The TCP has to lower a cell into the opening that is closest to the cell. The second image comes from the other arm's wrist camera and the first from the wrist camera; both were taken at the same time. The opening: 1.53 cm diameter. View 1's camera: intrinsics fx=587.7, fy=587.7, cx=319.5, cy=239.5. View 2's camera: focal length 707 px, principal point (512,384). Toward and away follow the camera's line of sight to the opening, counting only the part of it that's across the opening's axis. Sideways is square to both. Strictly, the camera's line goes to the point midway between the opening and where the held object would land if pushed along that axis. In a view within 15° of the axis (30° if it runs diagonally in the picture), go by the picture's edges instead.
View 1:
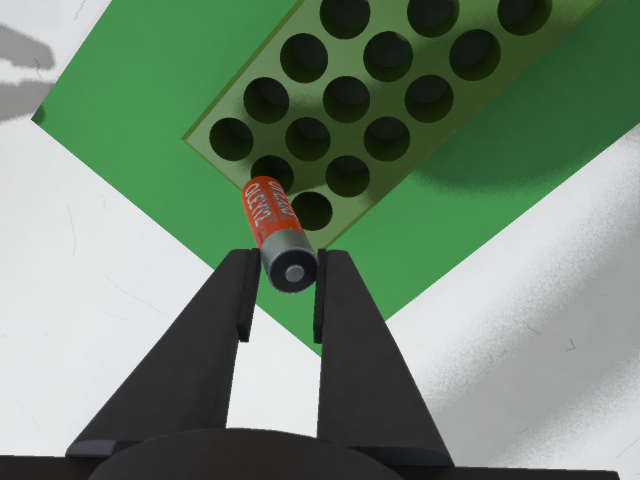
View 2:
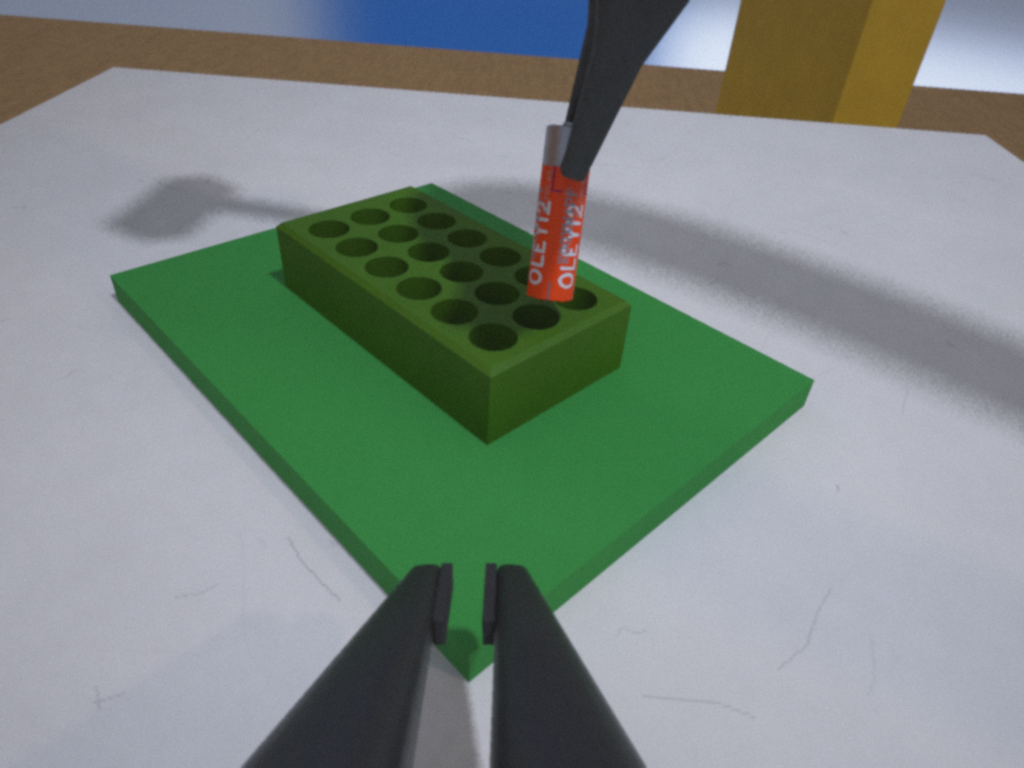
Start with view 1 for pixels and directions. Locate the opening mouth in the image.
(272,176)
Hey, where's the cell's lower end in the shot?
(262,195)
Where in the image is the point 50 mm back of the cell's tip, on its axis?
(294,272)
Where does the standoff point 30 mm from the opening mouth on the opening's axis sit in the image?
(253,211)
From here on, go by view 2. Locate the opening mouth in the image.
(535,316)
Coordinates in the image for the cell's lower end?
(549,297)
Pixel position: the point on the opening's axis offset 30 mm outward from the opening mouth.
(543,230)
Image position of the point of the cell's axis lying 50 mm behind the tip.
(571,127)
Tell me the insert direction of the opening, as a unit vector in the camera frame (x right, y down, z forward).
[-0.06, 0.79, 0.61]
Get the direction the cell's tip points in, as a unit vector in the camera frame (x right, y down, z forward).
[-0.11, 0.95, 0.29]
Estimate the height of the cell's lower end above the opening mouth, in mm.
8.7 mm
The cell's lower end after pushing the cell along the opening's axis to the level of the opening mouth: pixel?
(547,320)
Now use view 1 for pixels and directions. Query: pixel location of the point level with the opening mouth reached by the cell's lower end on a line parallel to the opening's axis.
(267,185)
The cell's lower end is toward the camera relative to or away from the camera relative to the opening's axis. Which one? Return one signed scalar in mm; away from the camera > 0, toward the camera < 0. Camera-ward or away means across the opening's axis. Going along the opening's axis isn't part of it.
4.1
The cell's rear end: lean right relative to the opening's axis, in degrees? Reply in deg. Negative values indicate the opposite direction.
19.6
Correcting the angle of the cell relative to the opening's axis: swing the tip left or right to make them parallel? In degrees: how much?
Right, 19.6°
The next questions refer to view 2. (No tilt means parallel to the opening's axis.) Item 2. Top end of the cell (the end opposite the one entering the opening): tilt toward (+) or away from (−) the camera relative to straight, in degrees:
-21.2°
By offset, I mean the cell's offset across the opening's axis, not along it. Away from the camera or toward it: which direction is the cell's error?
Toward the camera.
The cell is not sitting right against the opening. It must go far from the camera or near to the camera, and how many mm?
Far from the camera, by 1.9 mm.
